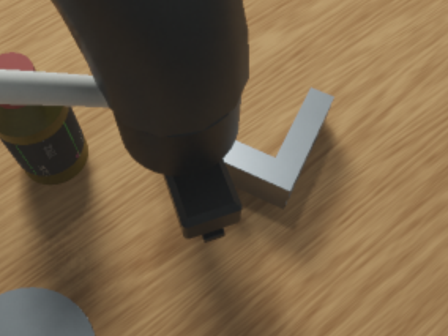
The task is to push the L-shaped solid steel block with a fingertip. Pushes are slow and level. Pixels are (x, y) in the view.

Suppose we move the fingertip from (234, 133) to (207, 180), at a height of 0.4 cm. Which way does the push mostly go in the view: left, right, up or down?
down

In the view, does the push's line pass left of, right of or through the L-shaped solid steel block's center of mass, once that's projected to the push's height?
Left of it

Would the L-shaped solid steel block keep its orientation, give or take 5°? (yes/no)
no
